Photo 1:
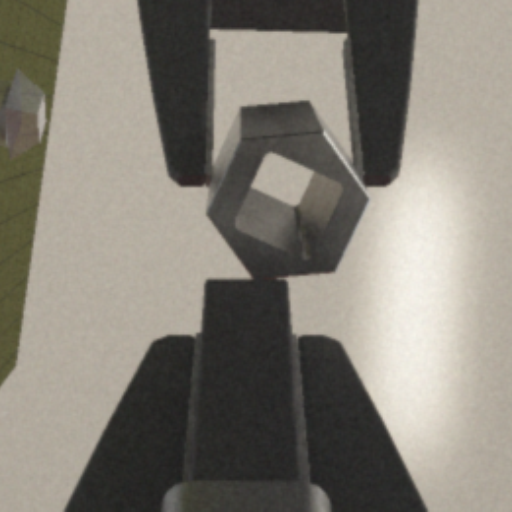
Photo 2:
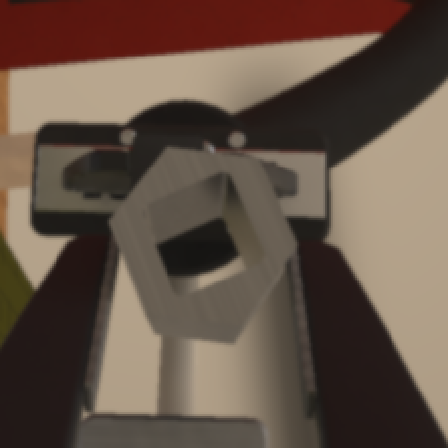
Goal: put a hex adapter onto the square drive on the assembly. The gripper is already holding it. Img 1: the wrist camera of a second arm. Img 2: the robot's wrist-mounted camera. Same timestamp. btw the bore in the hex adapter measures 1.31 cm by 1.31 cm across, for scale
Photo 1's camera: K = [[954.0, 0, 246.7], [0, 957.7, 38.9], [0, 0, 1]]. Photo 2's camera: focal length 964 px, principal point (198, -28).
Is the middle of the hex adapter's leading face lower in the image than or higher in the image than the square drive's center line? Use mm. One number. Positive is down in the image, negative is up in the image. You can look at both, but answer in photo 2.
16
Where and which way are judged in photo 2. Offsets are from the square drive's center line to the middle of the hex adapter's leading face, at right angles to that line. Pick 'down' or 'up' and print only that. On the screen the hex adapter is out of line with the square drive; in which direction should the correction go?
up
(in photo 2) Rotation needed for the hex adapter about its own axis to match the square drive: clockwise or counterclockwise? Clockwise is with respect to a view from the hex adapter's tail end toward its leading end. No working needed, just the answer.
Clockwise
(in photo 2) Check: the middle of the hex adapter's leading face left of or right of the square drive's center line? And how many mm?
Right, 6 mm
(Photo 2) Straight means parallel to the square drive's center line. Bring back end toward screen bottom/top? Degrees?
Toward screen bottom, 11°
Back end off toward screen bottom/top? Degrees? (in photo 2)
Toward screen top, 11°
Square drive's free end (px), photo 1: (246, 315)
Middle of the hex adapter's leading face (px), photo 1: (288, 206)
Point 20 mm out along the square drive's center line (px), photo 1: (246, 250)
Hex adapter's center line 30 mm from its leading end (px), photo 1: (280, 164)
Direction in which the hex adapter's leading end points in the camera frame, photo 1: [0.01, 0.08, -1.00]
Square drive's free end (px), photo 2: (167, 172)
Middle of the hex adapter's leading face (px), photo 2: (202, 268)
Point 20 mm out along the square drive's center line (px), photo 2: (163, 167)
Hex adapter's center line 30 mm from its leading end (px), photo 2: (202, 235)
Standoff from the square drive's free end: 5 mm
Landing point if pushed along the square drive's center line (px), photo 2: (202, 266)
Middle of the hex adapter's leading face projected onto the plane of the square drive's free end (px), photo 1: (290, 222)
